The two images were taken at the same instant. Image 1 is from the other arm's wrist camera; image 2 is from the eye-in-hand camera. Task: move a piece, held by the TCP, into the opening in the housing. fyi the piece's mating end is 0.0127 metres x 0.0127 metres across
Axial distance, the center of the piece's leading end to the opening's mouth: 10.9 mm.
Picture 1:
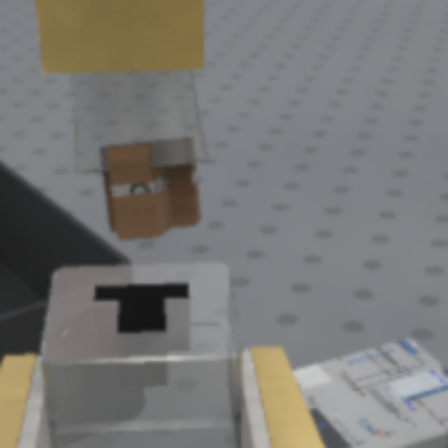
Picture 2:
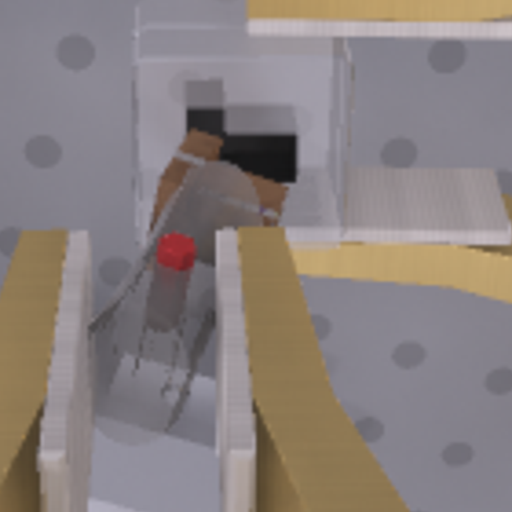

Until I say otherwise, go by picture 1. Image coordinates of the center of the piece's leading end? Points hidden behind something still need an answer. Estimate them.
(148, 232)
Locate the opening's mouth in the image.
(141, 307)
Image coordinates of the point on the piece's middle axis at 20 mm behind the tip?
(131, 80)
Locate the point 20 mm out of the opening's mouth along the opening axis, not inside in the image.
(135, 174)
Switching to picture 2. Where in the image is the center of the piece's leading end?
(233, 188)
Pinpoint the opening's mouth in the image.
(241, 158)
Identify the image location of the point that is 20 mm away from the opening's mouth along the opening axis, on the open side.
(250, 236)
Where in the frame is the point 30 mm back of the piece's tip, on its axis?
(151, 339)
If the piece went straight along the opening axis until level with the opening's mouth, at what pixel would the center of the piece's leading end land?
(229, 148)
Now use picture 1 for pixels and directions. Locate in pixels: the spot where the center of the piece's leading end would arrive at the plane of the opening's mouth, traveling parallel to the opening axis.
(151, 301)
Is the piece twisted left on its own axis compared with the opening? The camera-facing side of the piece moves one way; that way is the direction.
Yes
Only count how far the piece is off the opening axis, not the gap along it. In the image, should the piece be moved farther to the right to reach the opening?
No
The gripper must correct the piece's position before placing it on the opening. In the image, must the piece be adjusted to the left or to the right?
To the left
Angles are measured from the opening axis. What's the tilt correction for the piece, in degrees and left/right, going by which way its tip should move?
4° left
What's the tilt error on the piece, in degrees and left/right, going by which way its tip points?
4° right
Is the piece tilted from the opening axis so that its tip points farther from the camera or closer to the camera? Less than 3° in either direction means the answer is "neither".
Closer
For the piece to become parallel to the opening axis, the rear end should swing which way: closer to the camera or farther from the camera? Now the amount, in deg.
Closer, 18°
